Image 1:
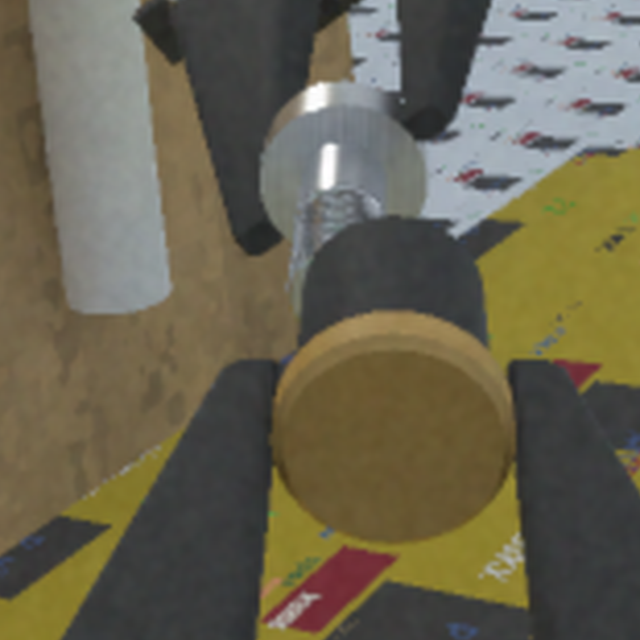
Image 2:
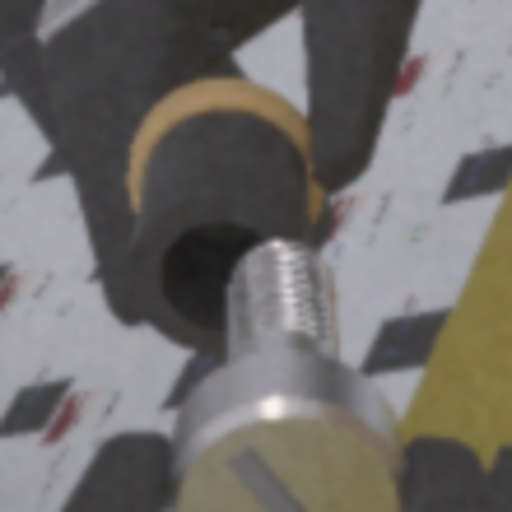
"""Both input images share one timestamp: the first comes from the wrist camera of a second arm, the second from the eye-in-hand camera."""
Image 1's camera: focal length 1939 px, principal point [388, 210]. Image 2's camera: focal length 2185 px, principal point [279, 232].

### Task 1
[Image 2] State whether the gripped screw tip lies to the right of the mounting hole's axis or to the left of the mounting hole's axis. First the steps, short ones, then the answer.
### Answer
Leading end at [283, 286], mounting hole at [220, 276]
Gap along the axis ≈ 4.7 mm
Pushed straight in, it lands at [283, 264]
Its miss has a component of 62.5 px to the right
Scale that way ≈ 10.53 px/mm
Offset = 62.5 / 10.53 = 5.9 mm
Answer: right
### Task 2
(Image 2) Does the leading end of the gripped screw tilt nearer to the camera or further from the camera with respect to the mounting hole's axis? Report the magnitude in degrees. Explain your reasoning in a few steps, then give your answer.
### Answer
Leading end at [283, 286]
30 mm back along its center line: [286, 455]
If it were straight, that would be at [282, 448]
The difference has a component of 7.1 px further from the camera
At about 10.82 px/mm, that's 7.1 / 10.82 = 0.7 mm
Its tail end leans asin(0.7 / 30) = 1° that way, so its leading end points nearer to the camera
Answer: nearer, 1 degree
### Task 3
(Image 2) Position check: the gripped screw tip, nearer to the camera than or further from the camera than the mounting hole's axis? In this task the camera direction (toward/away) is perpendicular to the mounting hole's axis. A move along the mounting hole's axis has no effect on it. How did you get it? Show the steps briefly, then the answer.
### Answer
Image 2: leading end at [283, 286], mounting hole at [220, 276]
Image 1: leading end at [336, 297], mounting hole at [393, 296]
Let g be the gap along the axis, d the offset away from image 2's camera, and s the offset to the right in image 2
s ≈ 5.9 mm
In image 2 it looks 0.5 mm out along the axis: 0.43 g + 0.9 d - 0.03 s = 0.5
In image 1 it looks -0.1 mm out along the axis: 0.45 g - 0.7 d - 0.55 s = -0.1
Solving: g = 4.7 mm, d = -1.5 mm
Answer: nearer
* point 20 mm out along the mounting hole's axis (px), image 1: [392, 209]
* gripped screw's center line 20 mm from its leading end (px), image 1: [341, 217]
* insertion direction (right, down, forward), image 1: [0.00, 0.42, -0.91]
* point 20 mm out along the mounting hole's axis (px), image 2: [213, 375]
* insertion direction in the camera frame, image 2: [0.00, -0.41, 0.91]
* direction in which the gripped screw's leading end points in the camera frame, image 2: [-0.01, -0.43, 0.90]
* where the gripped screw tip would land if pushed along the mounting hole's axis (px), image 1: [335, 319]
